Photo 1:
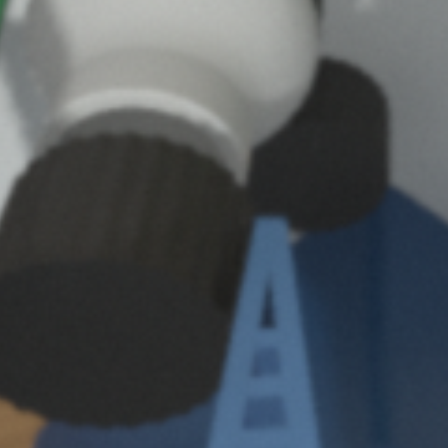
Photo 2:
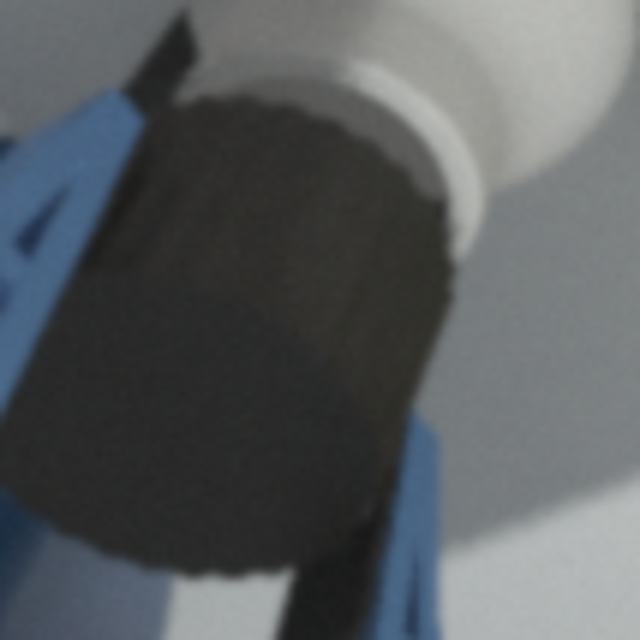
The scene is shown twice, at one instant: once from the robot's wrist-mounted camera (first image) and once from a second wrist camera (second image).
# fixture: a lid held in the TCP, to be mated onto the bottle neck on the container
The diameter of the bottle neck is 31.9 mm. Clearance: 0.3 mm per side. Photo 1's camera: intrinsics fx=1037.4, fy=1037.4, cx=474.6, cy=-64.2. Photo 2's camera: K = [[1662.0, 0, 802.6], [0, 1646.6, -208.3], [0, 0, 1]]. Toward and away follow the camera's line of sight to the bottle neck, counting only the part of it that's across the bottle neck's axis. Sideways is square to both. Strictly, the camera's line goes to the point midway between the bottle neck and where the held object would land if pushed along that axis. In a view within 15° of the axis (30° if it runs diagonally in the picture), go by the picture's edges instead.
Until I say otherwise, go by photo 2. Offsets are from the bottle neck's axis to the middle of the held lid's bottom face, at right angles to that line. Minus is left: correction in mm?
1.3 mm
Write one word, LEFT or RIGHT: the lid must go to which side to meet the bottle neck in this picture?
RIGHT
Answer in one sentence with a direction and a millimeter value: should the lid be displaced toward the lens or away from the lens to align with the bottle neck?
It should be displaced 2.3 mm toward the lens.
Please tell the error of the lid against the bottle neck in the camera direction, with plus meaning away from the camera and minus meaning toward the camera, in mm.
+2.3 mm
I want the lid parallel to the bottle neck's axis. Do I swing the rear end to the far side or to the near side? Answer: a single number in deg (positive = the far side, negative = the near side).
0.0
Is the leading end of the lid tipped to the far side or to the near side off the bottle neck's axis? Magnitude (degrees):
0.0 degrees
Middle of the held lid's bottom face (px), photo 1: (133, 220)
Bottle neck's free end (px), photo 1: (140, 170)
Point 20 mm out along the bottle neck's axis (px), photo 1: (112, 276)
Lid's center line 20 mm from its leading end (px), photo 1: (103, 336)
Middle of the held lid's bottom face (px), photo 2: (267, 247)
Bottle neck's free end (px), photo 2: (317, 183)
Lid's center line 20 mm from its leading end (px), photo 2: (176, 416)
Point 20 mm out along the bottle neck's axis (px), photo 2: (236, 337)
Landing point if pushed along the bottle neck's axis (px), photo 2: (297, 193)
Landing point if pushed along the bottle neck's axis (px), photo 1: (143, 182)
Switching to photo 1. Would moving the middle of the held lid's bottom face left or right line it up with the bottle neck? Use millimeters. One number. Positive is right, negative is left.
-0.9
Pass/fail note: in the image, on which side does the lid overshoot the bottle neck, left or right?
Right
